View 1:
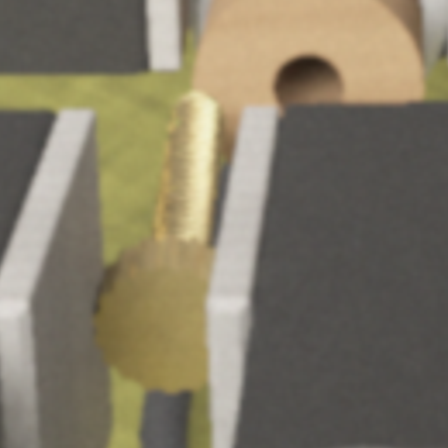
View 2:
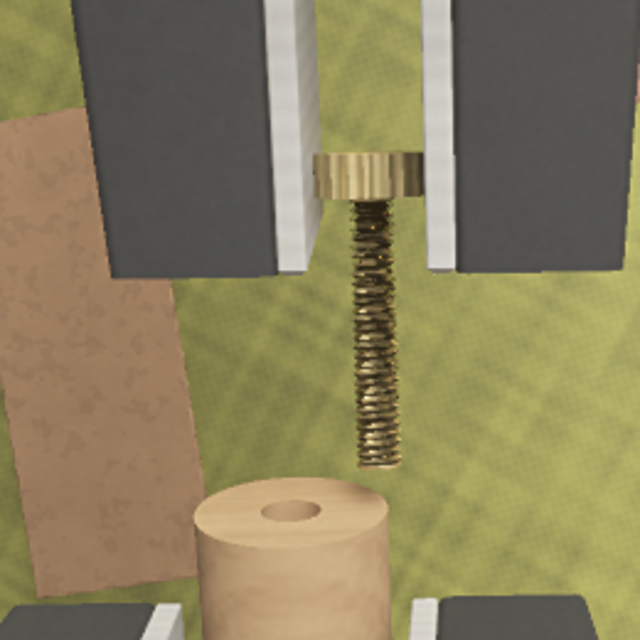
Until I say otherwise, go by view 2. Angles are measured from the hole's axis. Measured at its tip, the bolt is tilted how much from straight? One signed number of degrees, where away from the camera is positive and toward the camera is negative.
-10°
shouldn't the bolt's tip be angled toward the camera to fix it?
no
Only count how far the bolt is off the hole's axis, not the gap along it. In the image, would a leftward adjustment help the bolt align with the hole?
Yes
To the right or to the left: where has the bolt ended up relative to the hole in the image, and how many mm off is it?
To the right, 5.8 mm
